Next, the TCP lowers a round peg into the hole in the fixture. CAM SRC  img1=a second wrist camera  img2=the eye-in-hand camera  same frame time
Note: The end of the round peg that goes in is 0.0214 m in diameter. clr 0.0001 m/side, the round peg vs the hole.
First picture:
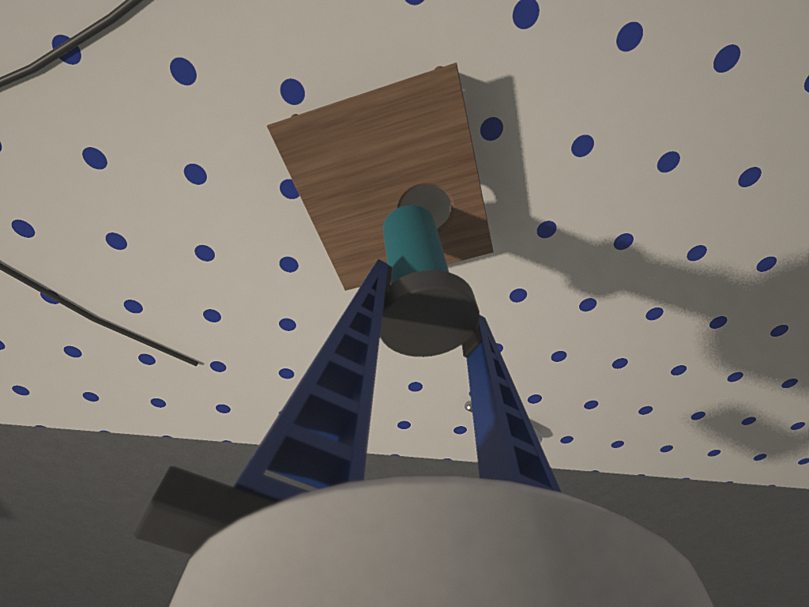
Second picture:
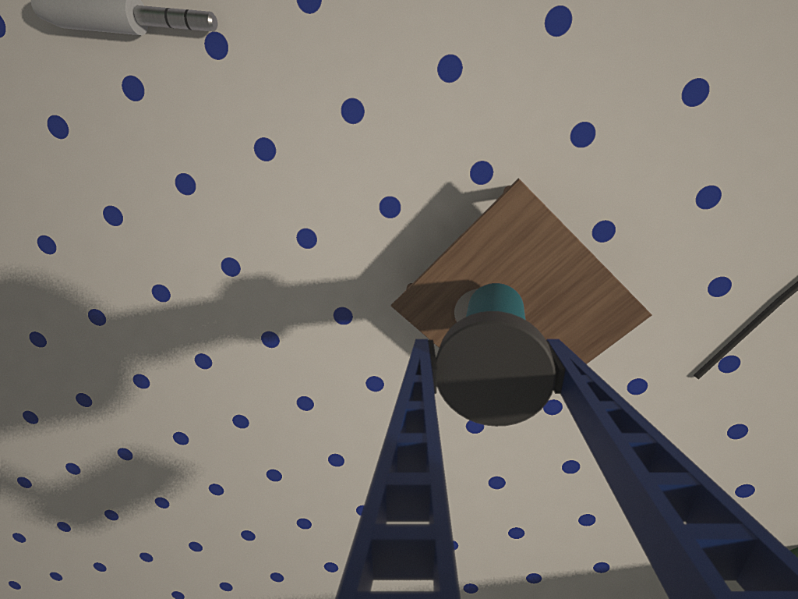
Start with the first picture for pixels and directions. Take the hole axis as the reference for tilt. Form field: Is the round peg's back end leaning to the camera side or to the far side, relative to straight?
The back end leans 7° to the far side.
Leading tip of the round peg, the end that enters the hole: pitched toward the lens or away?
Toward the lens
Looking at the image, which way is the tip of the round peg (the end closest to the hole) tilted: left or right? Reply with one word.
left
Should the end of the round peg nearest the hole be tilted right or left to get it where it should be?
right
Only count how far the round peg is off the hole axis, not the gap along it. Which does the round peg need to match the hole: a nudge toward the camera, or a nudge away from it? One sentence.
It needs a nudge toward the camera.
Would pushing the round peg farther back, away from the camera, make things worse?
Yes
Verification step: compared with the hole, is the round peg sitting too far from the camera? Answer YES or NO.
YES
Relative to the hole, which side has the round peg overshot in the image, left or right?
Left
